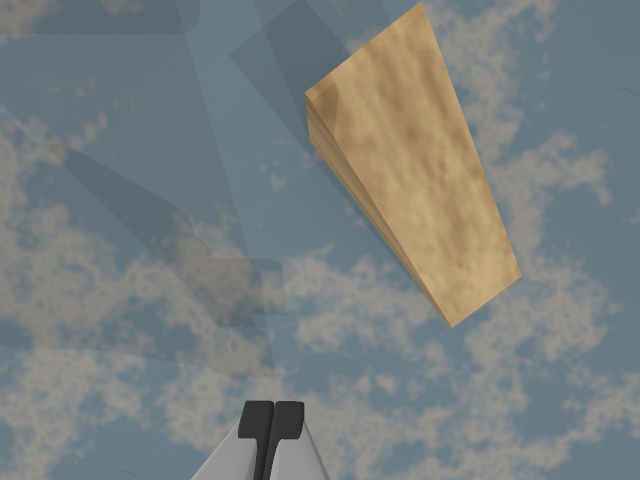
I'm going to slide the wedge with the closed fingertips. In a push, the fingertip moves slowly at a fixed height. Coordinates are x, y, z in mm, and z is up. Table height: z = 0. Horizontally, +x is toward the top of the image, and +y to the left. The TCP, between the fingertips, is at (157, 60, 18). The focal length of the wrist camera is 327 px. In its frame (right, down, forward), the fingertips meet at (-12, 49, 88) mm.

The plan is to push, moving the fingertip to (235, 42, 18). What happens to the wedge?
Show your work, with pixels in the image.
The push goes from (275, 419) to (345, 123).
In the image, it goes mostly up.
The center of mass is at (406, 176). Projected to the push's height, it's at (411, 174).
The push's line passes left of the center of mass.
Pushing up, left of the center of mass, turns it clockwise.
Answer: It slides, and turns clockwise by about 25° (seen from above).
